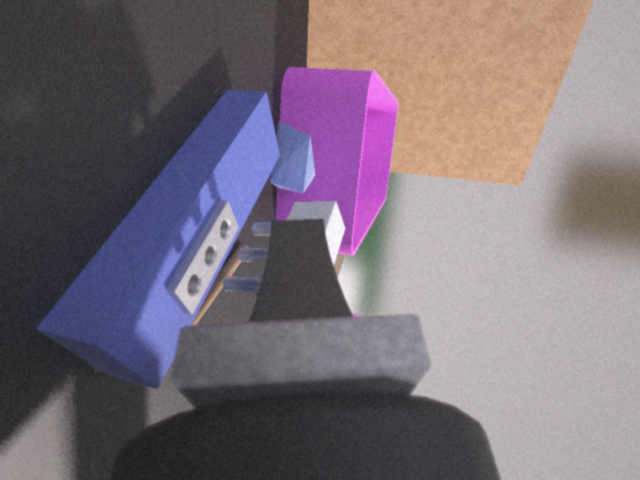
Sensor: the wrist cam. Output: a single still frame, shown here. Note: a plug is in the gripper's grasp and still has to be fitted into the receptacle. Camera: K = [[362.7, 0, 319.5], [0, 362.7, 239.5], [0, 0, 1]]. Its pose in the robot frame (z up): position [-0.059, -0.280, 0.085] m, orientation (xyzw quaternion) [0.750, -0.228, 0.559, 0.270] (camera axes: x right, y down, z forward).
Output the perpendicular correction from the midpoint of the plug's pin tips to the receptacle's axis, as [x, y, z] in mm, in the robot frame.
[-2.4, -0.5, 0.0]
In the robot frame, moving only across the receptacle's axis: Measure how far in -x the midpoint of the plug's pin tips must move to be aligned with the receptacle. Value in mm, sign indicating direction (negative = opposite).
2
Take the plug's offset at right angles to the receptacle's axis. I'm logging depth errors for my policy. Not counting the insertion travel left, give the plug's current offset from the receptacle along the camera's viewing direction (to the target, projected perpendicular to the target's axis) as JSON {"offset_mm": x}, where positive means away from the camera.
{"offset_mm": 1}
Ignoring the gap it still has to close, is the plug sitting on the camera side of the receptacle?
No
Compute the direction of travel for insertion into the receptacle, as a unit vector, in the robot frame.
[0.00, 0.00, -1.00]
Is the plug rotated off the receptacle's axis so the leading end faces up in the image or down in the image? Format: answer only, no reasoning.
Down
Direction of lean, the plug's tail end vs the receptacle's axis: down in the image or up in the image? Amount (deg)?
Up, 6°
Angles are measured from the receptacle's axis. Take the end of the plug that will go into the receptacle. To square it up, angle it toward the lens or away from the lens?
Toward the lens
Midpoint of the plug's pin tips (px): (242, 254)
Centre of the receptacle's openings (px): (211, 255)
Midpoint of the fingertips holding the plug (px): (298, 245)
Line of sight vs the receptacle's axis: 61°
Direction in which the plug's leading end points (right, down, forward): [-0.92, -0.02, 0.38]
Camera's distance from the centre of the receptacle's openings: 13.0 cm
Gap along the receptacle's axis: 11 mm
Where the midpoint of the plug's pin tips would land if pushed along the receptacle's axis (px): (214, 249)
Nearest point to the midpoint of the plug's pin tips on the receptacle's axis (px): (239, 260)
